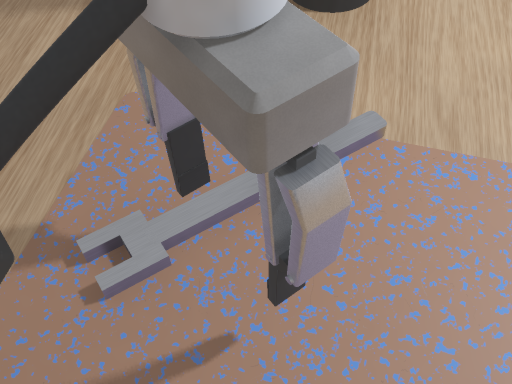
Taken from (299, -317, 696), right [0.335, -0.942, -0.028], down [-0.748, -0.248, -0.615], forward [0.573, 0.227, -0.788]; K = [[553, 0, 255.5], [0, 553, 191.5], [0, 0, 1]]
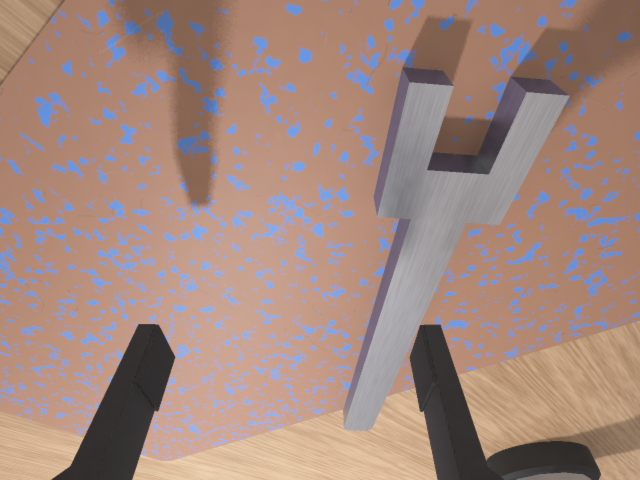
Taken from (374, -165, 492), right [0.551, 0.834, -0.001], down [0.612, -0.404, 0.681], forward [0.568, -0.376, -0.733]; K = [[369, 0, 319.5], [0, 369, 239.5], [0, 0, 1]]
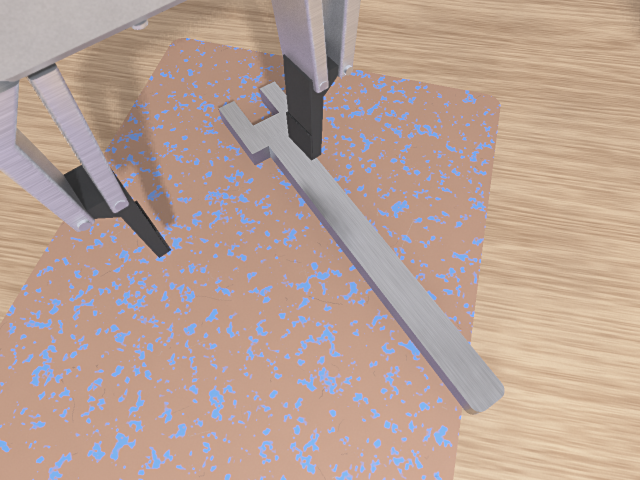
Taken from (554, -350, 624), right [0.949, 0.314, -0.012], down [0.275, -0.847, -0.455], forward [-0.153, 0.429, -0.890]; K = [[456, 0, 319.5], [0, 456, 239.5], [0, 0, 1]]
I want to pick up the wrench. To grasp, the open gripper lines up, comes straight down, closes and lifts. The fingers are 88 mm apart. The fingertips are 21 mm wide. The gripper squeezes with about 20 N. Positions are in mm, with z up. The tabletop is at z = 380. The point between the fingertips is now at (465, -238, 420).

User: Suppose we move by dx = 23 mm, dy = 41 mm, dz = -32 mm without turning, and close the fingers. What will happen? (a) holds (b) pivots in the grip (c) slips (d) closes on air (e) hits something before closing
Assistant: a

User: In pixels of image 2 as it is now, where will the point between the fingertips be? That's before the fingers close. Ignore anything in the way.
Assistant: (408, 268)

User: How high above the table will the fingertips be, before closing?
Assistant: 8 mm

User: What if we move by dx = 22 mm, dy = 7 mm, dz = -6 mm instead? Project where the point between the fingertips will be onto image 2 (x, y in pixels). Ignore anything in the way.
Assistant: (339, 346)

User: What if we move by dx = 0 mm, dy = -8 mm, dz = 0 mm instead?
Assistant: (273, 348)

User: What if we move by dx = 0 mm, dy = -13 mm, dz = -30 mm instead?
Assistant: (271, 289)

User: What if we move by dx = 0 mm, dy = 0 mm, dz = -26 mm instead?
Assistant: (294, 286)
